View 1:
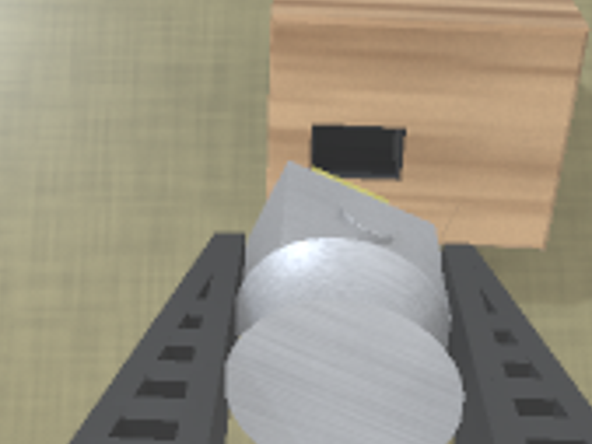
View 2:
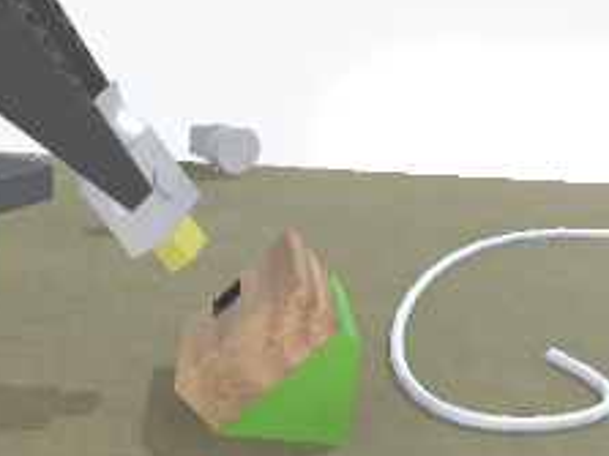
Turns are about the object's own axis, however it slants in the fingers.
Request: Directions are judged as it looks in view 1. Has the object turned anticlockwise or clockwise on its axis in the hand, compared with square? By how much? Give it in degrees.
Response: clockwise, 23°

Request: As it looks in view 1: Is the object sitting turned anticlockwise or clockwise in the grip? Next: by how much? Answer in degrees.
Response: clockwise, 23°

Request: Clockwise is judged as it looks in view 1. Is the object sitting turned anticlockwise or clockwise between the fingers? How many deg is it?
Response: clockwise, 23°

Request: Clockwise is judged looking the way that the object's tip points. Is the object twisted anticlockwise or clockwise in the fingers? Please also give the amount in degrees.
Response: clockwise, 23°
